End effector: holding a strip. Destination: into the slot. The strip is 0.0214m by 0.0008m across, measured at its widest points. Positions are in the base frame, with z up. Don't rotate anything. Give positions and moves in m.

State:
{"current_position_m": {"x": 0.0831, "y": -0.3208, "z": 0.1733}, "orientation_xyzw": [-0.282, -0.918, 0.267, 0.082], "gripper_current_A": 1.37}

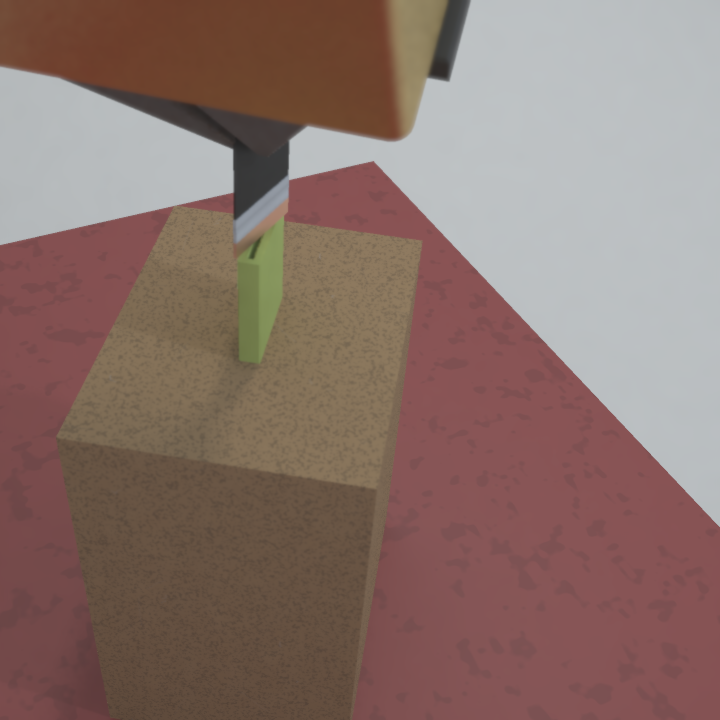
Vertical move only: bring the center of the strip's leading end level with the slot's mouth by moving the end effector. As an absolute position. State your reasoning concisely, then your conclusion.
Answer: Now at {"x": 0.0831, "y": -0.3208, "z": 0.1733}
Move by {"x": 0.0000, "y": 0.0000, "z": -0.0002}
x: 0.0831 + 0.0000 = 0.0831
y: -0.3208 + 0.0000 = -0.3208
z: 0.1733 - 0.0002 = 0.1731
So: {"x": 0.0831, "y": -0.3208, "z": 0.1731}

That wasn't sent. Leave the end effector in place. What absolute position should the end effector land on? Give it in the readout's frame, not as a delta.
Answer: {"x": 0.0831, "y": -0.3208, "z": 0.1733}
